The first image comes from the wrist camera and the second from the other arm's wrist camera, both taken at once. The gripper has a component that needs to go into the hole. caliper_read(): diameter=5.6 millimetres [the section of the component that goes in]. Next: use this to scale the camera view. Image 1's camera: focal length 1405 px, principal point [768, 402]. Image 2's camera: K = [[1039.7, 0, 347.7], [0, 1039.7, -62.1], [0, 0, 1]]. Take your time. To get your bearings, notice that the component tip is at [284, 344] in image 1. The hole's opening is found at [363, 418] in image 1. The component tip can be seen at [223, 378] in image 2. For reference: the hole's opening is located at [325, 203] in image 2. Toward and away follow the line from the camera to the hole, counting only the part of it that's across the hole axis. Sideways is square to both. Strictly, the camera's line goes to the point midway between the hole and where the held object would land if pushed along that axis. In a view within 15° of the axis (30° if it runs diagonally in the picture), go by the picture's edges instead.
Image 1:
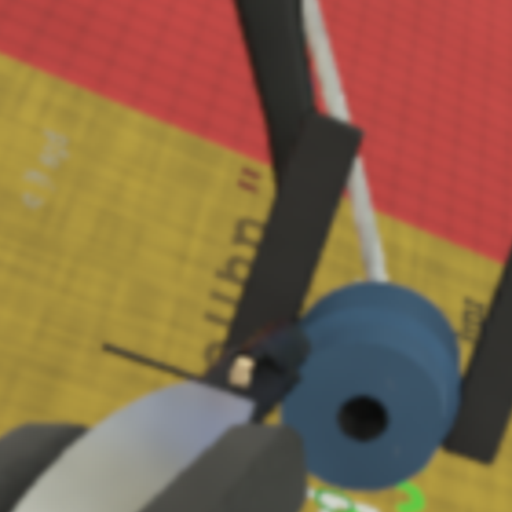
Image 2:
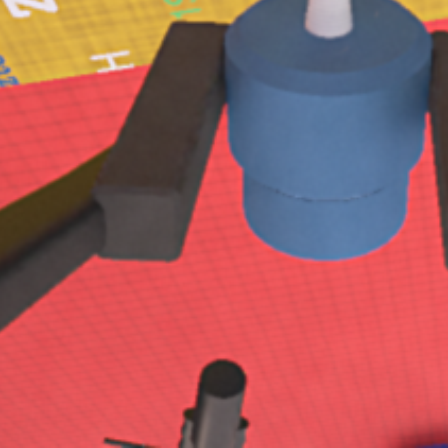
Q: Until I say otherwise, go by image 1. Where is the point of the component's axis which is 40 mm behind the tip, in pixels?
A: [130, 499]

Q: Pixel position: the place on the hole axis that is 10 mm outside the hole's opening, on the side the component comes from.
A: [355, 449]

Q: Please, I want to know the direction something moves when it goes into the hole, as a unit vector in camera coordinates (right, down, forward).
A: [-0.18, -0.34, 0.92]

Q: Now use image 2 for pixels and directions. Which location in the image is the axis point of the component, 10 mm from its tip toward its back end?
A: [213, 433]

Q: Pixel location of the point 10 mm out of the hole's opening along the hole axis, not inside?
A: [324, 268]

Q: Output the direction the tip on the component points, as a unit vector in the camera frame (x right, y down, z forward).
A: [0.17, -0.86, -0.48]

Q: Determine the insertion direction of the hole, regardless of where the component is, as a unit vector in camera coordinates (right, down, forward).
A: [0.03, -0.90, -0.43]

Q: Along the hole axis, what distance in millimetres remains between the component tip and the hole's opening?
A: 16.2 mm

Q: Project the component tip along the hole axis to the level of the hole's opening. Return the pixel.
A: [219, 269]

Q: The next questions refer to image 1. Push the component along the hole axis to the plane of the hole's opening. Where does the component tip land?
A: [303, 302]

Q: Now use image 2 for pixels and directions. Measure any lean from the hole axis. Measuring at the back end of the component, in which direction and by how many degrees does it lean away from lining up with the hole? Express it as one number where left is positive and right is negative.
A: +8°

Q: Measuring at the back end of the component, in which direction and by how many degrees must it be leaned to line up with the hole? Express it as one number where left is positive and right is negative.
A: -8°

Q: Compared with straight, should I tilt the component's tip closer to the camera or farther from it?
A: Farther from the camera.

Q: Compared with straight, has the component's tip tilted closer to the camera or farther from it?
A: Closer to the camera.

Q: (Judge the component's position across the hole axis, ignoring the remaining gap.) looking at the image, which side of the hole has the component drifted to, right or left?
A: left

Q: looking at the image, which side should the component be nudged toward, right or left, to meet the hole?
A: right

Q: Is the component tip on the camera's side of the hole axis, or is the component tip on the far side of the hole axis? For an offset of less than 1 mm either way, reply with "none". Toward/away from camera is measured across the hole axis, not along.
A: camera's side

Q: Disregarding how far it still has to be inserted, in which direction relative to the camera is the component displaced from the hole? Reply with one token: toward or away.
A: toward
